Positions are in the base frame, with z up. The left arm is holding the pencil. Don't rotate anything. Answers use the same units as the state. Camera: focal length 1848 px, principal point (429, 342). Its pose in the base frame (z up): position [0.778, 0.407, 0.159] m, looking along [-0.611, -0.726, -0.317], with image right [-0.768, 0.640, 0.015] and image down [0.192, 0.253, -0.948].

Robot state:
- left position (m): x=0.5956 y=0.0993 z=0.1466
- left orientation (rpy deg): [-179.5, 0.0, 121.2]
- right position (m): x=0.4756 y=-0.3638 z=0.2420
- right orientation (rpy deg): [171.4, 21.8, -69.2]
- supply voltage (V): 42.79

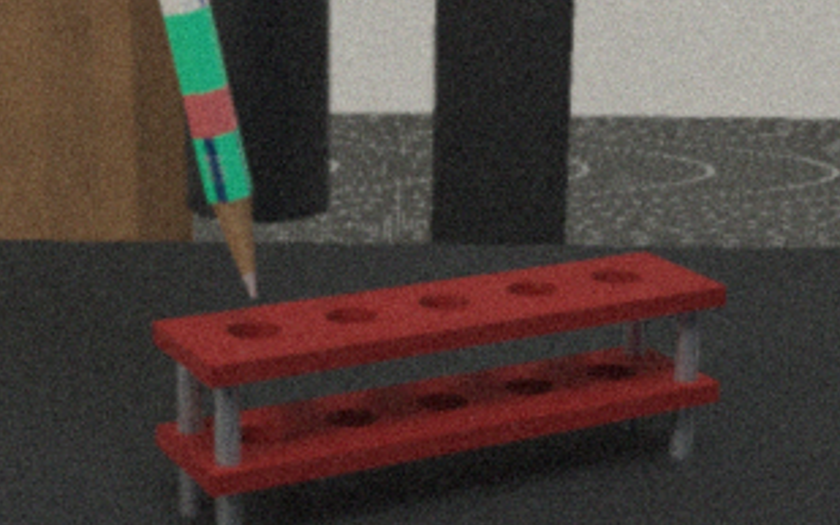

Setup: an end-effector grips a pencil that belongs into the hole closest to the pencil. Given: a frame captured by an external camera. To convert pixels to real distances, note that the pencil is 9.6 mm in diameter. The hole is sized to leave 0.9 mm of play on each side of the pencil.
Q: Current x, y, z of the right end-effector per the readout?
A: x=0.4756 y=-0.3638 z=0.2420
